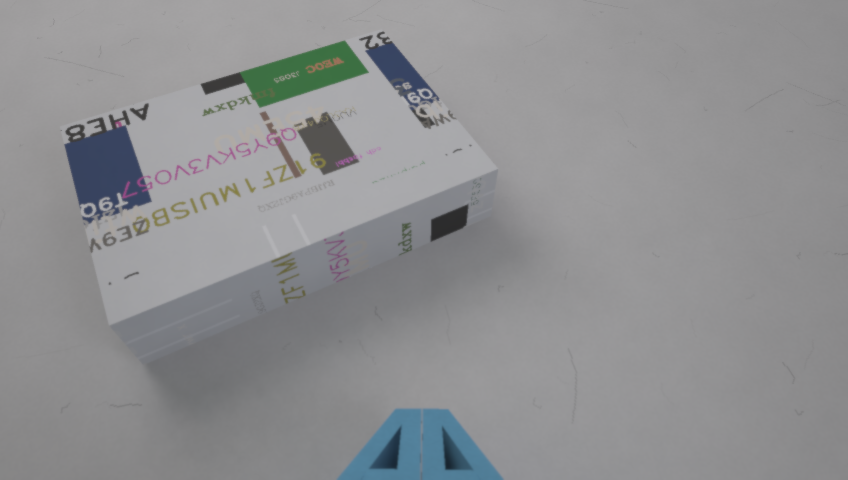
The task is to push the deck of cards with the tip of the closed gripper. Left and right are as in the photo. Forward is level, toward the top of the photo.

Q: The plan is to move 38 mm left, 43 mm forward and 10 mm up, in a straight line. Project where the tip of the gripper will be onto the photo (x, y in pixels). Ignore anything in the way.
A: (240, 227)

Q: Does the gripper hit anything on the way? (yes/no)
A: yes
